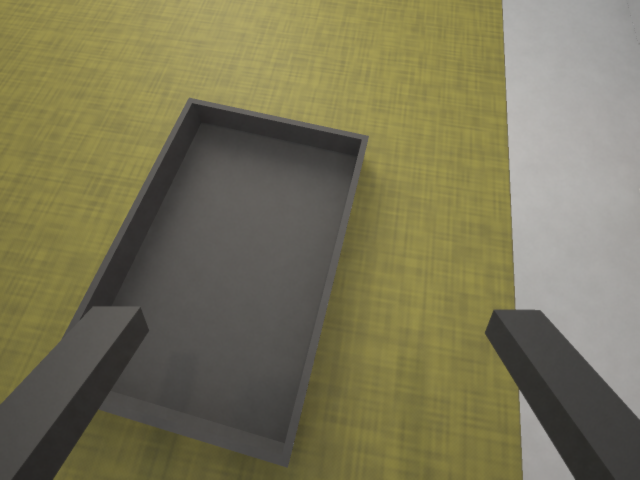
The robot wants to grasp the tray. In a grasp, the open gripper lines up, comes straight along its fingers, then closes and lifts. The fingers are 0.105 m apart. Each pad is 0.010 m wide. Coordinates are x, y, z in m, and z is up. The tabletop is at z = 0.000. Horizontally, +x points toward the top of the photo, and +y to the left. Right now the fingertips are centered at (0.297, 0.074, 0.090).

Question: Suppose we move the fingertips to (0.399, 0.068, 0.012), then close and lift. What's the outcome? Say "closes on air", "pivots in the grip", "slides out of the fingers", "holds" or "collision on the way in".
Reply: holds

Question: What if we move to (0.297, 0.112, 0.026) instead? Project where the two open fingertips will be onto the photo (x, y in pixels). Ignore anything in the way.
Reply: (139, 330) and (347, 331)

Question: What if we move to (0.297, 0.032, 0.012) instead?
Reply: (298, 332) and (488, 333)

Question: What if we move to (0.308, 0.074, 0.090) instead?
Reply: (153, 281) and (480, 283)

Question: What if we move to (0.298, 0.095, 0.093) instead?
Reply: (72, 312) and (423, 314)

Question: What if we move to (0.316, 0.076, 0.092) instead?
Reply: (148, 255) and (473, 258)

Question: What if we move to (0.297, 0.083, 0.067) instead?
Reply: (156, 322) and (433, 324)

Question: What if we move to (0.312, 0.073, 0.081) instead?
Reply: (172, 276) and (469, 278)

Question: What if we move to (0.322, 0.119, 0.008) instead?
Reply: (152, 287) and (330, 288)
